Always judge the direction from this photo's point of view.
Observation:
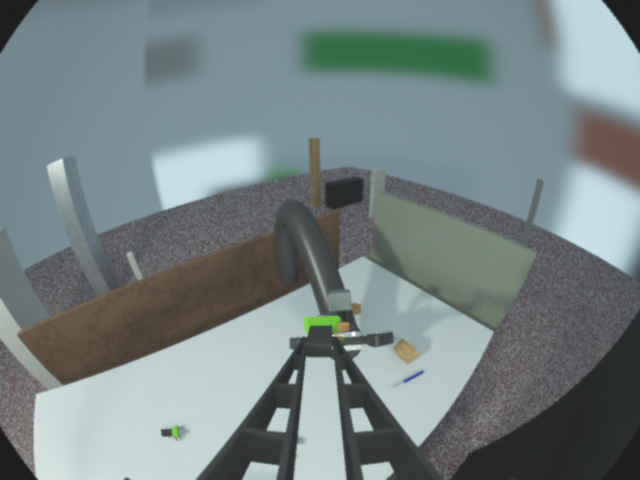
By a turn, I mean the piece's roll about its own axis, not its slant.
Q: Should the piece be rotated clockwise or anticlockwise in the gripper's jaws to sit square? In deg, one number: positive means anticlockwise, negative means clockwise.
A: -2
